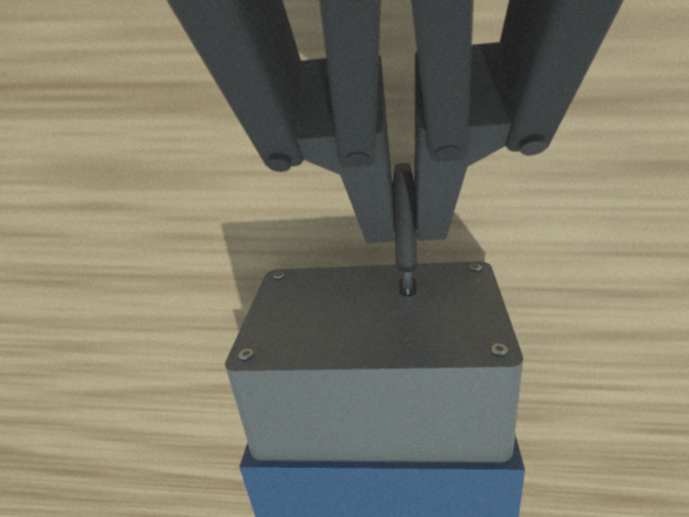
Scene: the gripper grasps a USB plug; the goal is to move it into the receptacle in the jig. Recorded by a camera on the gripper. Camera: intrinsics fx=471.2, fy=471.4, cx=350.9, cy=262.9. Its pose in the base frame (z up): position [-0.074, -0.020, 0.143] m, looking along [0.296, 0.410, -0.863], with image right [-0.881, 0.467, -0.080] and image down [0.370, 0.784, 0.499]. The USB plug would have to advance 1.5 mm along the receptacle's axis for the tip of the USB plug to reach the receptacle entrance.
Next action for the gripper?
It's lined up and straight, so push it straight in.
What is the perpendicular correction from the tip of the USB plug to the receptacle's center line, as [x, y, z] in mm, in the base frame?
[0.0, 0.0, 0.1]
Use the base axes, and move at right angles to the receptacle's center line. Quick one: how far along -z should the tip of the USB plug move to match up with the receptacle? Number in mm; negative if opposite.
-0.1
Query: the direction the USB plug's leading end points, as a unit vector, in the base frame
[0.38, 0.92, 0.00]
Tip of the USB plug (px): (407, 282)
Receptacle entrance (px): (407, 286)
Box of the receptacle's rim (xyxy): [402, 279, 413, 294]
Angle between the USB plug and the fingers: 40 deg
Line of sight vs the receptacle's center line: 57 deg
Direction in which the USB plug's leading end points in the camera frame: [0.09, 0.87, 0.49]
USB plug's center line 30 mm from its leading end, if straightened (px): (403, 192)
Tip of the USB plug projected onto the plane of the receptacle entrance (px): (407, 286)
